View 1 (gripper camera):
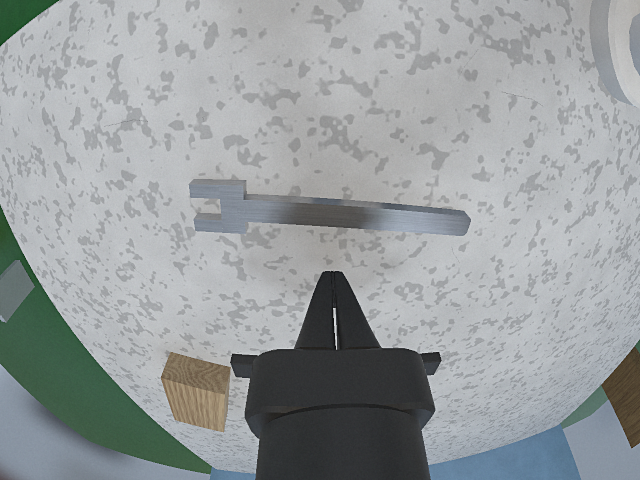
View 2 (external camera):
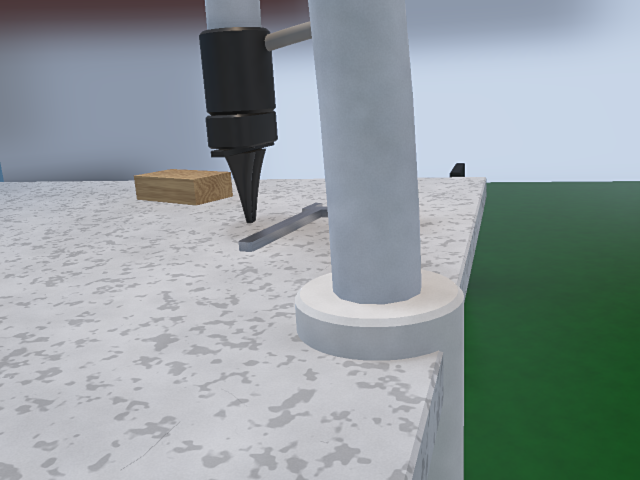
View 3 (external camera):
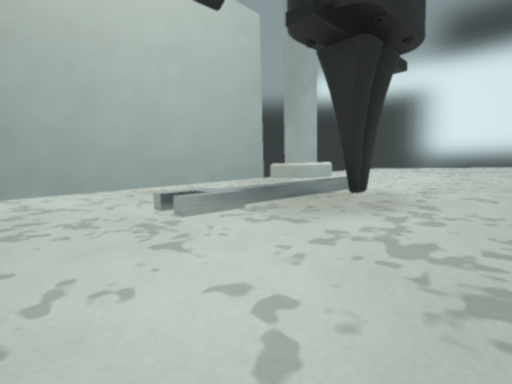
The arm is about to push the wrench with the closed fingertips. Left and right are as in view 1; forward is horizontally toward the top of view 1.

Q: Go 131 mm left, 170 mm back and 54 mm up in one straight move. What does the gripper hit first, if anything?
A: Nothing
